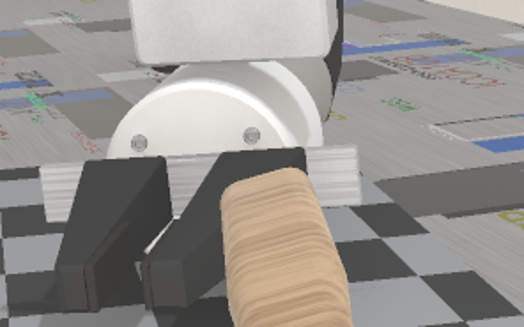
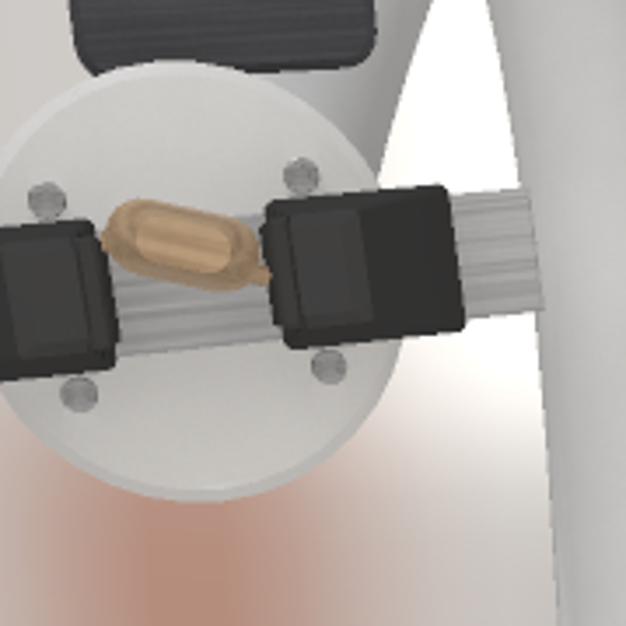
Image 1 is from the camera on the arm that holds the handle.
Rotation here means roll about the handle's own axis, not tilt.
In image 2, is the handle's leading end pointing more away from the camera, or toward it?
Toward
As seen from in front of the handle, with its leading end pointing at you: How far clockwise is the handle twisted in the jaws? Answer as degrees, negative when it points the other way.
+18
